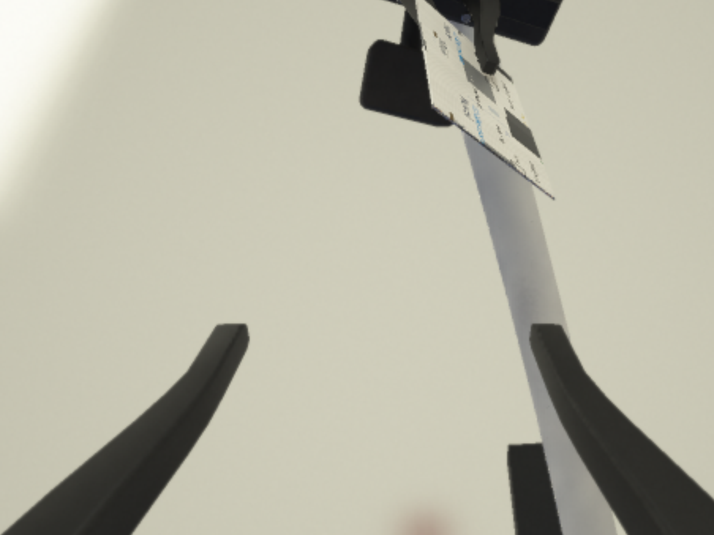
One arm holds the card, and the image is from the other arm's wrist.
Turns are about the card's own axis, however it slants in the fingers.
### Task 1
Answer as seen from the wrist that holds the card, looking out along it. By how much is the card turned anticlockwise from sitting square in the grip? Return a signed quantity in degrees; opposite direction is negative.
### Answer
22
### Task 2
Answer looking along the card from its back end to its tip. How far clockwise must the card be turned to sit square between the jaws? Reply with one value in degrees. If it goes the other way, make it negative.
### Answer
22
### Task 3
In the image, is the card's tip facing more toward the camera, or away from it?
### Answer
toward
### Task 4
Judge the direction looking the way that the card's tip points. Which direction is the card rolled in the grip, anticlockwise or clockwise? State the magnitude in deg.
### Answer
anticlockwise, 22°
